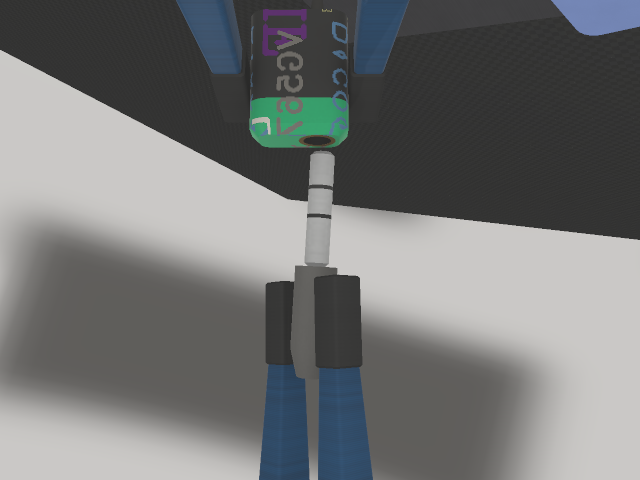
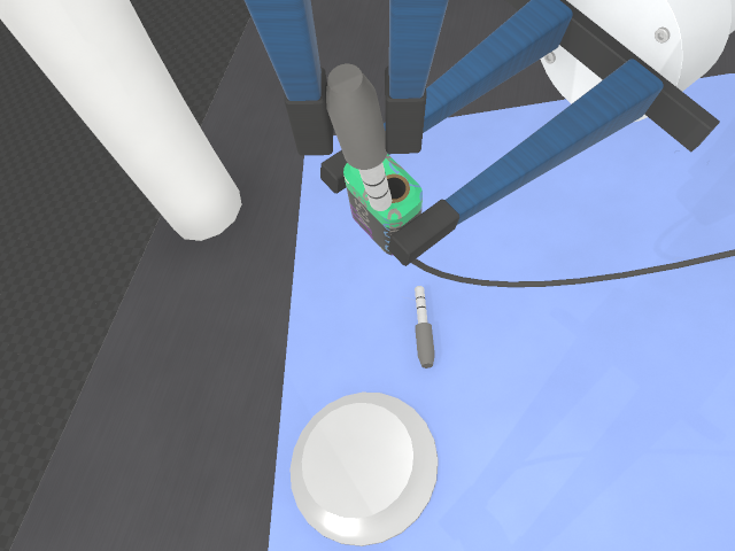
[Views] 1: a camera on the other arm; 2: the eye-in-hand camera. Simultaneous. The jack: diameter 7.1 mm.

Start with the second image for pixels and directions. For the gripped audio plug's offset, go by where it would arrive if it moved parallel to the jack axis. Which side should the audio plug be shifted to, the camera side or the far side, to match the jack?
The far side, 5 mm.

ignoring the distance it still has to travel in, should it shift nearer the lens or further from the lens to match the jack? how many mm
further from the lens, 5 mm

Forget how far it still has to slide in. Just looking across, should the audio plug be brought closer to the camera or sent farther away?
farther away

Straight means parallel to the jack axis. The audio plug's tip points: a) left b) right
b

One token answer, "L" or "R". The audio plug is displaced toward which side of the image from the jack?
L
